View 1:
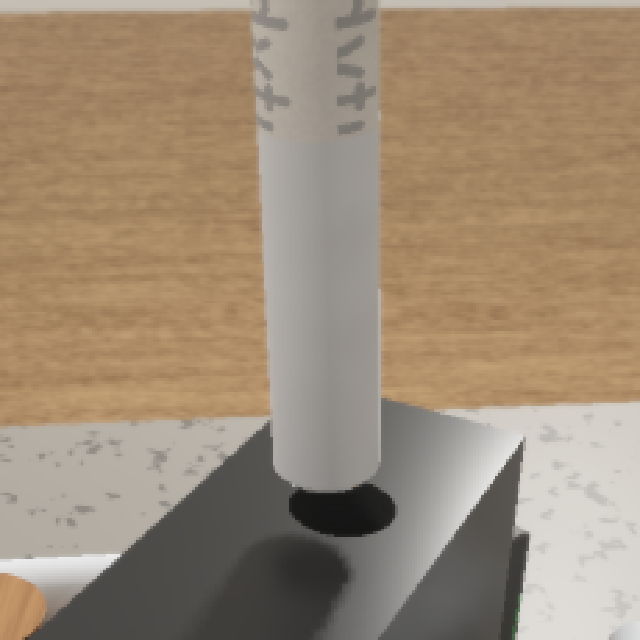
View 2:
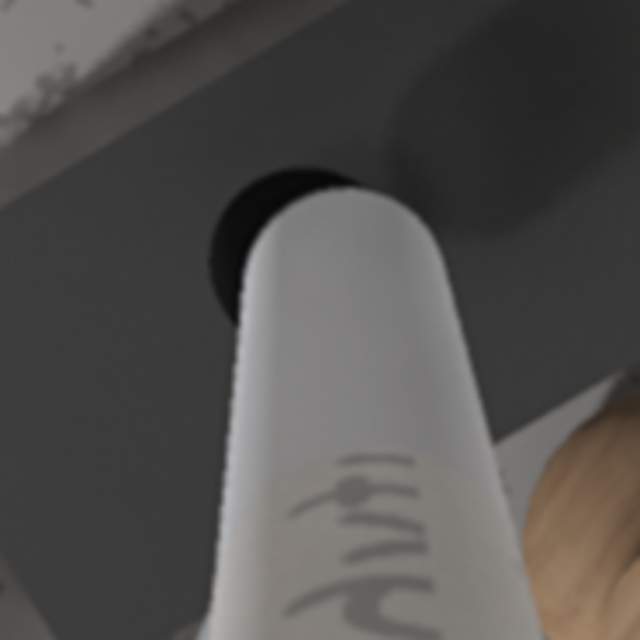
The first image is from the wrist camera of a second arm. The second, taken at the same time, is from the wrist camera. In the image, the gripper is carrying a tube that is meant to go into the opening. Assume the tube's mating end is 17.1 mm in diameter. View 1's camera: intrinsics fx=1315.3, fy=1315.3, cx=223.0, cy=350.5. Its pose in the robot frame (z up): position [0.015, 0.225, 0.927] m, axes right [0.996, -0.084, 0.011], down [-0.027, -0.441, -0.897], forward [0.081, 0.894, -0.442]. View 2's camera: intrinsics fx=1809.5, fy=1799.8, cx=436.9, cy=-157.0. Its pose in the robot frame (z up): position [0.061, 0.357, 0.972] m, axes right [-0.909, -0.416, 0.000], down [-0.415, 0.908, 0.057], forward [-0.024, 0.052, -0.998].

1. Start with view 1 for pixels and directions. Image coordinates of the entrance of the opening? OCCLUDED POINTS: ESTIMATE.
(342, 506)
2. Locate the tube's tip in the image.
(326, 465)
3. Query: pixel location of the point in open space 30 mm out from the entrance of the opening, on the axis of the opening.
(352, 342)
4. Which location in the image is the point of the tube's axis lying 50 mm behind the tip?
(319, 167)
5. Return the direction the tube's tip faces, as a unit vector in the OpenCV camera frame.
[0.06, 0.88, 0.47]
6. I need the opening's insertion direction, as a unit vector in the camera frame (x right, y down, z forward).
[-0.01, 0.90, 0.44]
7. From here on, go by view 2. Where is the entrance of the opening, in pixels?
(304, 261)
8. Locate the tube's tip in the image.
(345, 283)
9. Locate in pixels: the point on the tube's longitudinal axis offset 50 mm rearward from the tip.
(366, 543)
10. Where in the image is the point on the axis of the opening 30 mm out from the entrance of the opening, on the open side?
(275, 376)
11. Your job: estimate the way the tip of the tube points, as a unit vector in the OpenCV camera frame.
[-0.08, -0.06, 1.00]
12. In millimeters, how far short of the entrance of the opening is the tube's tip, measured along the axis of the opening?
9.6 mm
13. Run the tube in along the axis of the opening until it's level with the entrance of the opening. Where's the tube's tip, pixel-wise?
(350, 252)
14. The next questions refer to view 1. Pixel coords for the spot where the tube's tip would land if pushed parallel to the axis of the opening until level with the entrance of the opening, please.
(324, 516)
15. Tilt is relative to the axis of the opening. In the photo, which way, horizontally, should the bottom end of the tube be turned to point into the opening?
Left
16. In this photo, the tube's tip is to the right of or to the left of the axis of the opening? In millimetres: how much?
left, 2.9 mm
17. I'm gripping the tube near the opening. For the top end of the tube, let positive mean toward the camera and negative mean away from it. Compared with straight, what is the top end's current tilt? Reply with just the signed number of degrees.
2
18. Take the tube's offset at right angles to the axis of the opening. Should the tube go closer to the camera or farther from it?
Farther
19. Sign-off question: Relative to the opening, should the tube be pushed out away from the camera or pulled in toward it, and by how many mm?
Out away from the camera, 3.1 mm
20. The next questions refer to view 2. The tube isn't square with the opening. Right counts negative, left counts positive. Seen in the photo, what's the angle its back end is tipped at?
-4°
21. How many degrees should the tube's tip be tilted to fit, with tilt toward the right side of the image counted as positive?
4°
